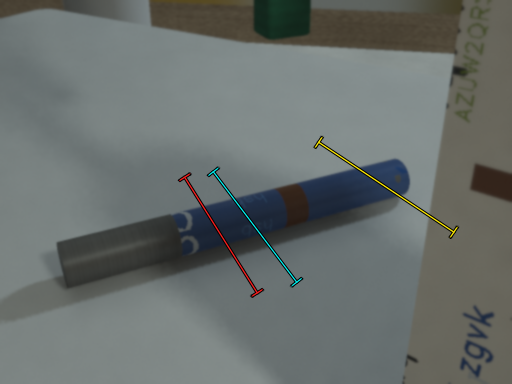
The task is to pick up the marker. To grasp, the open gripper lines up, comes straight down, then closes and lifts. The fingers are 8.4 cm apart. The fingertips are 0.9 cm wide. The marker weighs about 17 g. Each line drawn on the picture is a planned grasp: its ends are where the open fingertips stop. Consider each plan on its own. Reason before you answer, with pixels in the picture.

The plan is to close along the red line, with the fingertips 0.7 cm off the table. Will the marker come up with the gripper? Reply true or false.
Open fingertips: (184, 177) and (257, 292)
Way in: clear.
The fingers overlap it by 0.9 cm from their tips.
Width at the pads: 1.6 cm
Once gripped, the pads press on it head-on.
Weight: about 17 g
Center of mass: (248, 216), 1.4 cm horizontally from the middle of where it's gripped
The pads can hold that.
Answer: true

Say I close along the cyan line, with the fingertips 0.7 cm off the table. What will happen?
Open fingertips: (213, 171) and (296, 282)
Way in: clear.
The fingers overlap it by 0.9 cm from their tips.
Width at the pads: 1.6 cm
Once gripped, the pads press on it head-on.
Weight: about 17 g
Center of mass: (248, 216), 0.0 cm horizontally from the middle of where it's gripped
The pads can hold that.
Answer: It's held firmly, and lifts cleanly.
